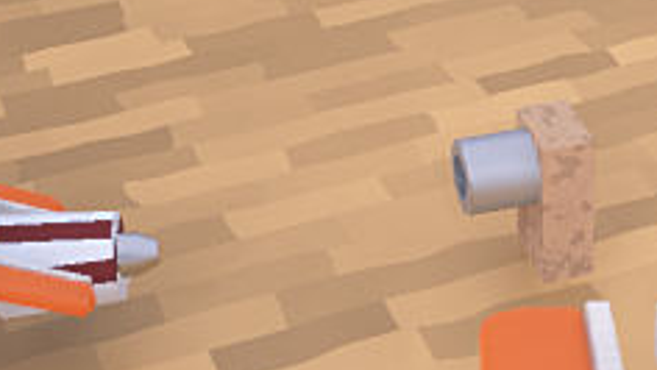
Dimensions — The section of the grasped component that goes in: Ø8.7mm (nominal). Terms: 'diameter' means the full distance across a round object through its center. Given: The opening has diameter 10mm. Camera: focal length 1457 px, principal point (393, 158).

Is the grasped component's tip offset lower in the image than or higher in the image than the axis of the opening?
Lower
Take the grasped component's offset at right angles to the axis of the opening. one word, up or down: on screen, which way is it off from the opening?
down
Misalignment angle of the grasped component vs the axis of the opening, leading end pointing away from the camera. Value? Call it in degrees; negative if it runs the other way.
-8
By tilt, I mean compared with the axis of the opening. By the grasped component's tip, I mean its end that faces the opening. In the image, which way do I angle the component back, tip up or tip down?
Tip up
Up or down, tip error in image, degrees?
Down 4°
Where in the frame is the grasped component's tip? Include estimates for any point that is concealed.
(159, 252)
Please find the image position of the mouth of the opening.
(460, 177)
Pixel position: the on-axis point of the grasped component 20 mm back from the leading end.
(56, 261)
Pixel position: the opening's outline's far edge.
(455, 178)
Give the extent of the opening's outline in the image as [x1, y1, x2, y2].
[454, 153, 466, 202]
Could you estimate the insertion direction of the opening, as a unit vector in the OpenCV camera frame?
[0.97, -0.17, 0.15]
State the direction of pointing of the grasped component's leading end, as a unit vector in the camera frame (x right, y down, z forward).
[1.00, -0.09, 0.02]
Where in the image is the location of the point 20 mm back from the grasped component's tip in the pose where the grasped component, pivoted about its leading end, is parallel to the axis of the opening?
(55, 270)
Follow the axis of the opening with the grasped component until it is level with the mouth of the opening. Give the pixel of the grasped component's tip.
(463, 198)
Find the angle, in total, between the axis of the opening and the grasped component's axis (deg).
9°
